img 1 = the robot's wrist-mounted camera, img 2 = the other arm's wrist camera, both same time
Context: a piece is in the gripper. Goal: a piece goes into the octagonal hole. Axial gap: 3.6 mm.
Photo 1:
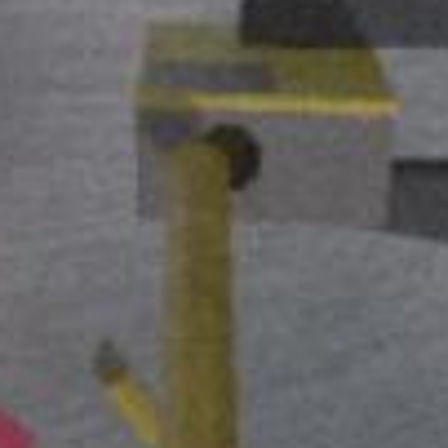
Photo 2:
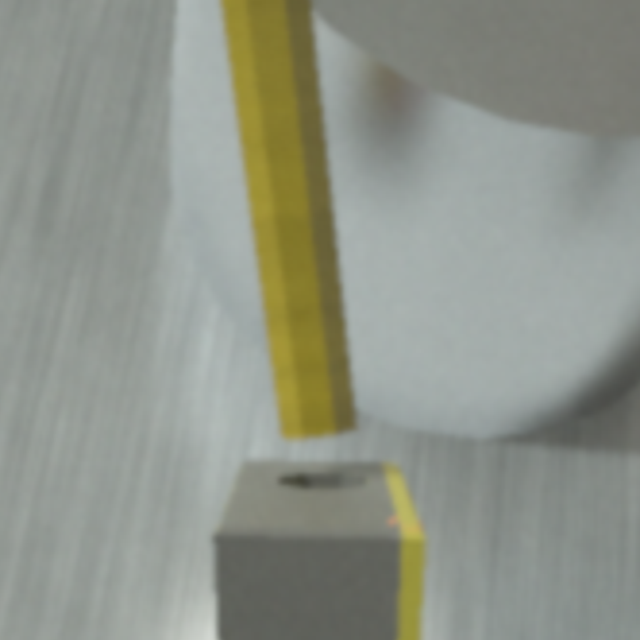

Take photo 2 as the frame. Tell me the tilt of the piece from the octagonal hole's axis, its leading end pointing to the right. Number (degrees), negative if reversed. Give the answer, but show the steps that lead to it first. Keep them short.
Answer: Leading end at (319, 431)
20 mm back along its center line: (286, 168)
If it were straight, that would be at (320, 167)
The difference has a component of 33.7 px to the left
At about 12.48 px/mm, that's 33.7 / 12.48 = 2.7 mm
Its tail end leans asin(2.7 / 20) = 8° that way, so its leading end points to the right
Answer: +8

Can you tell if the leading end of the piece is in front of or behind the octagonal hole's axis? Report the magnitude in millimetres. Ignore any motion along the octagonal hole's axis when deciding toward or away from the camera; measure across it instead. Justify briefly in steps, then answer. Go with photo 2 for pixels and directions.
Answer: Photo 2: leading end at (319, 431), octagonal hole at (323, 480)
Photo 1: leading end at (198, 169), octagonal hole at (228, 158)
Let g be the gap along the axis, d the offset away from photo 2's camera, and s the offset to the right in photo 2
s ≈ -0.4 mm
In photo 2 it looks 4.1 mm out along the axis: 0.99 g + 0.17 d = 4.1
In photo 1 it looks -3.5 mm across the axis (right is positive): -1.0 d + 0.07 s = -3.5
Solving: g = 3.5 mm, d = 3.5 mm
Answer: 3.5 mm behind

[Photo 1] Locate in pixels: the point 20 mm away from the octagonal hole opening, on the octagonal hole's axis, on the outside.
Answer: (230, 213)

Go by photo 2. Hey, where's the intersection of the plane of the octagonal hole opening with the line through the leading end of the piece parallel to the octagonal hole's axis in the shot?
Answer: (319, 473)

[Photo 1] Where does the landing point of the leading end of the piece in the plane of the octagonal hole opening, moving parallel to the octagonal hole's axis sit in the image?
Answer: (199, 160)

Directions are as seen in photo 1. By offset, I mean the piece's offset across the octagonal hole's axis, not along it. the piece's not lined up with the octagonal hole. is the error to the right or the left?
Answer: to the left

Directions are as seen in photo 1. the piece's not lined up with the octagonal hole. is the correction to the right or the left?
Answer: to the right
